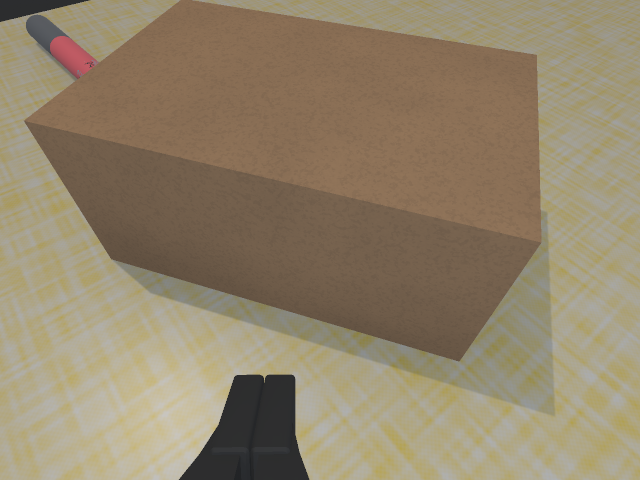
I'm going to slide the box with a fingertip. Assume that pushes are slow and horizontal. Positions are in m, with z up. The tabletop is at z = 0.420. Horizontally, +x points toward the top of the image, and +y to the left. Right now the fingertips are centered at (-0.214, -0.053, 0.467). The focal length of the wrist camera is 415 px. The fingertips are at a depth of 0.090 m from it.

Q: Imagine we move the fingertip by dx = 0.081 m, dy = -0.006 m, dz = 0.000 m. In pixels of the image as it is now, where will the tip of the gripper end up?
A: (301, 159)

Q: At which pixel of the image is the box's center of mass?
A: (308, 164)

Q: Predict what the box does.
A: It slides along with almost no turn.

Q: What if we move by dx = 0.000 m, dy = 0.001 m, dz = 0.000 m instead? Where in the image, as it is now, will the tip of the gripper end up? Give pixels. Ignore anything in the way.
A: (260, 402)

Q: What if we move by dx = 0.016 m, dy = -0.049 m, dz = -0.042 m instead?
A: (432, 394)
